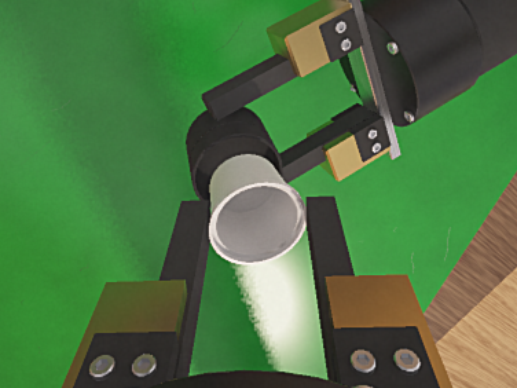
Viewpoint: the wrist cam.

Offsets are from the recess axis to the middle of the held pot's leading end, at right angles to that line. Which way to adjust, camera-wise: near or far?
Far.
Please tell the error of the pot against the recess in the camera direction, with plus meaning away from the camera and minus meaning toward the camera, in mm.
-4.1 mm
